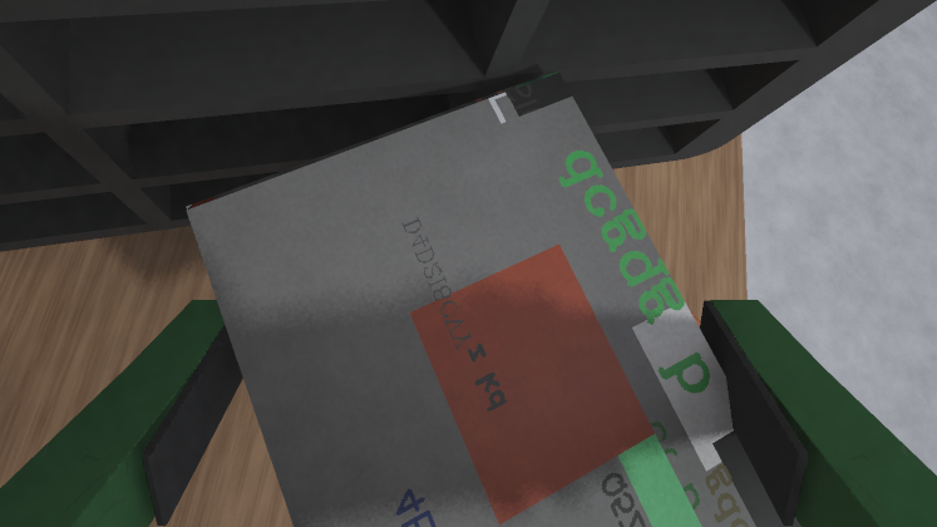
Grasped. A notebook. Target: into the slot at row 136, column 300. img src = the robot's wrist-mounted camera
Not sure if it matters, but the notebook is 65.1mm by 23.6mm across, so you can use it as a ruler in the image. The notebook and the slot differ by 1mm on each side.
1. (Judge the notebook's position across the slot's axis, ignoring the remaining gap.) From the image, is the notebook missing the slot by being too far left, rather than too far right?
No
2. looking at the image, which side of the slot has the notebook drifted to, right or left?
right
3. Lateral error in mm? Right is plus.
15 mm
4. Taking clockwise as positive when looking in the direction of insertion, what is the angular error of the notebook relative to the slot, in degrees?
-2°
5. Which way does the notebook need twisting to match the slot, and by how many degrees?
Clockwise, 2°
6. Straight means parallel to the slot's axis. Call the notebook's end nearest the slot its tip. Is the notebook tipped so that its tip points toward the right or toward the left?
Its tip points toward the left.
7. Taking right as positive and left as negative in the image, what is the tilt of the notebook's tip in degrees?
-14°
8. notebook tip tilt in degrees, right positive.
-14
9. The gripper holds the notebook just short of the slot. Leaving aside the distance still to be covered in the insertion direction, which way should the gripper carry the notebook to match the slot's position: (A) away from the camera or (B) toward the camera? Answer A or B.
A
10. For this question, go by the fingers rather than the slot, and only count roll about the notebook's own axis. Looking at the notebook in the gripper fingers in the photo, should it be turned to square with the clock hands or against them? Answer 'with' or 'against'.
against
